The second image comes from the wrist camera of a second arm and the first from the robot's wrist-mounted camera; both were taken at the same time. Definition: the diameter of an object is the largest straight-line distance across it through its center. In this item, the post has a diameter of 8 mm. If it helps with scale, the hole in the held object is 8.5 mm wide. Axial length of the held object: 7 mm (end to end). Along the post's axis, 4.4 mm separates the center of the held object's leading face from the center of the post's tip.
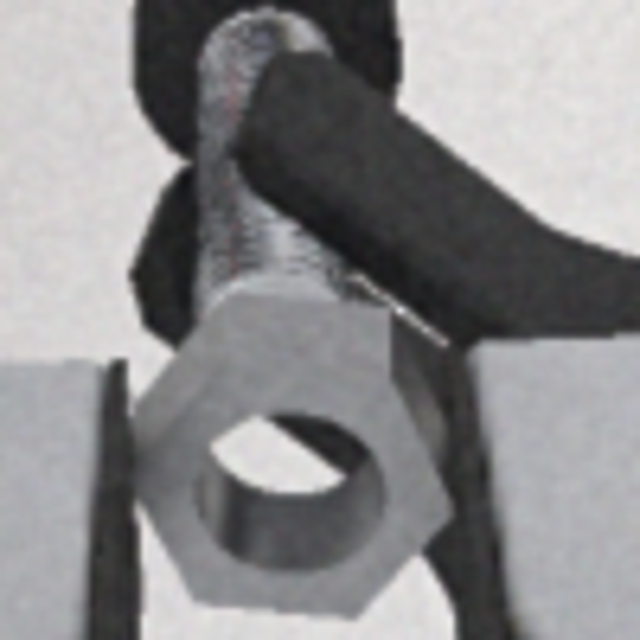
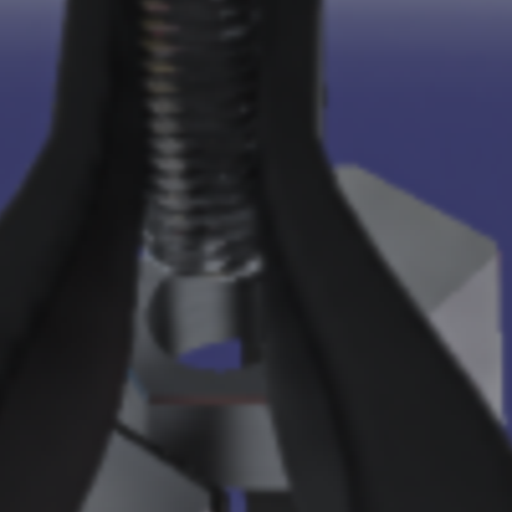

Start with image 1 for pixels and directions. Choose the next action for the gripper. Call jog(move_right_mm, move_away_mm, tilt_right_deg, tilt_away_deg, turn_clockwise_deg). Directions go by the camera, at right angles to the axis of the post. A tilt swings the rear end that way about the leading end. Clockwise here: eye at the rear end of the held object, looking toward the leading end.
jog(-0.6, -1.3, 2, 1, 0)
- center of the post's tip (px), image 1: [276, 345]
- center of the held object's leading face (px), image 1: [293, 415]
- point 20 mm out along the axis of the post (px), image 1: [284, 588]
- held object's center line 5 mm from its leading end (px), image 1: [291, 473]
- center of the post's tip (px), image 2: [212, 234]
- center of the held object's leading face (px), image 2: [223, 311]
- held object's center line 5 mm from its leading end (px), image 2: [227, 375]
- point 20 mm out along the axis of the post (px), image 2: [221, 492]
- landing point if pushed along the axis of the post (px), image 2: [221, 251]
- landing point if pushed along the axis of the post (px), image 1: [290, 367]

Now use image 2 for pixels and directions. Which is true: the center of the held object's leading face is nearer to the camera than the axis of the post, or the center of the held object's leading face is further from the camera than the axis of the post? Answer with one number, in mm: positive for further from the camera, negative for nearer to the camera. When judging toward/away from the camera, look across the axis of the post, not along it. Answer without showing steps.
-1.3

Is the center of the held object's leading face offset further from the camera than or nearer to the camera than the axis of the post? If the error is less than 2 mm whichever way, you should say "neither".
neither
